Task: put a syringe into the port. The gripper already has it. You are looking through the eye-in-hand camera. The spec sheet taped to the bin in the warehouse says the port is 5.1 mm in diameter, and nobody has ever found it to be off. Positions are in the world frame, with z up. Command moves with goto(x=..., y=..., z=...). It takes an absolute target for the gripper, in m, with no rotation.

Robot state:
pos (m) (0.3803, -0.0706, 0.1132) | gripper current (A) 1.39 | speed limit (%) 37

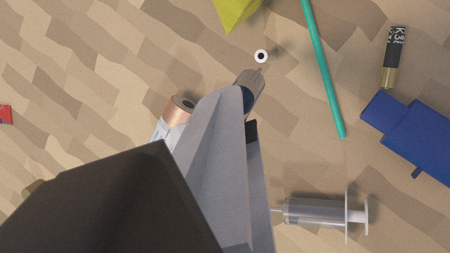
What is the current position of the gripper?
(0.3803, -0.0706, 0.1132)
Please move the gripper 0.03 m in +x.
goto(x=0.4103, y=-0.0706, z=0.1132)
